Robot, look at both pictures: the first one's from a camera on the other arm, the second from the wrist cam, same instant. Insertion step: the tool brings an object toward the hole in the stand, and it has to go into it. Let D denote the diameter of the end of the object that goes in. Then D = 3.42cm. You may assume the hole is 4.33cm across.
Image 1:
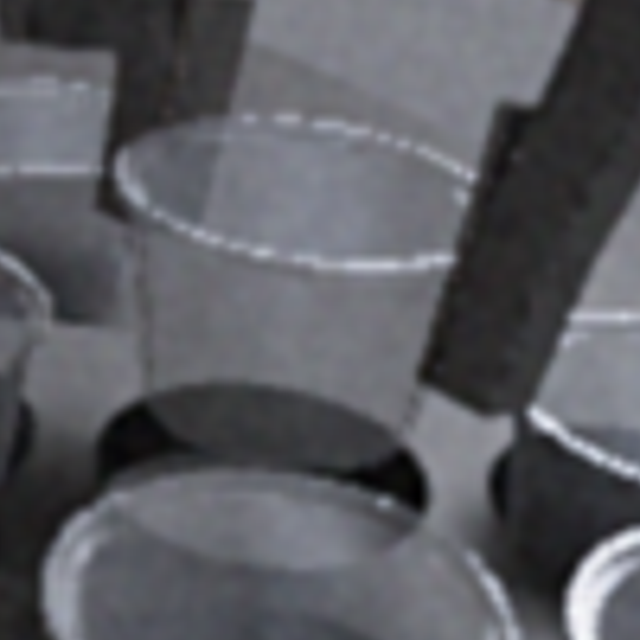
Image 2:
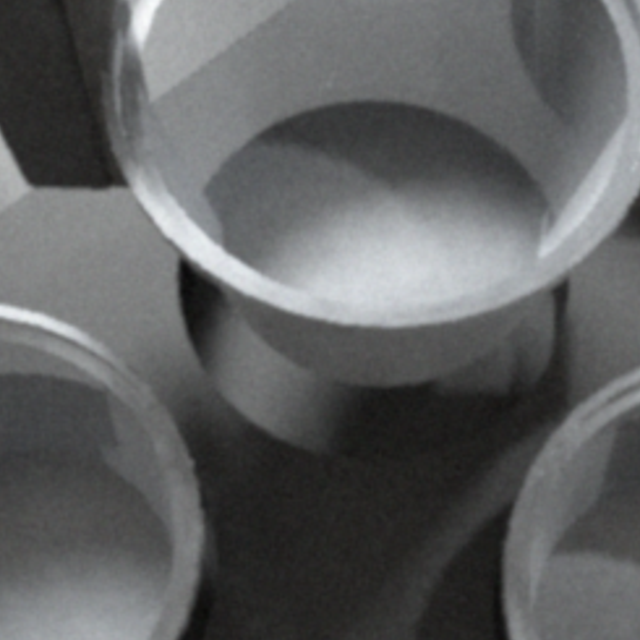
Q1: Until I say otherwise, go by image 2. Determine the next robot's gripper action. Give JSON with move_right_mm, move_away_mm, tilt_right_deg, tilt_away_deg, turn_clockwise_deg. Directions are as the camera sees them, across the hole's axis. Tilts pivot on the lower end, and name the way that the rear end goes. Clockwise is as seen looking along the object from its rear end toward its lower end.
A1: {"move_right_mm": -0.7, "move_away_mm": -0.1, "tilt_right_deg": 0, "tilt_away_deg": 0, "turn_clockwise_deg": 0}
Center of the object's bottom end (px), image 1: (279, 395)
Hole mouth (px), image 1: (263, 466)
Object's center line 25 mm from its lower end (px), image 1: (306, 205)
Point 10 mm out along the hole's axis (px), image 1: (274, 397)
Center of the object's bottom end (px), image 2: (381, 227)
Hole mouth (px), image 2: (374, 272)
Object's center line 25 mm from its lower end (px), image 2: (385, 83)
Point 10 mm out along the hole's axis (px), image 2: (375, 229)
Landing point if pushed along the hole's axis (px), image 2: (380, 271)
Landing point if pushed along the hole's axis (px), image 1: (267, 468)
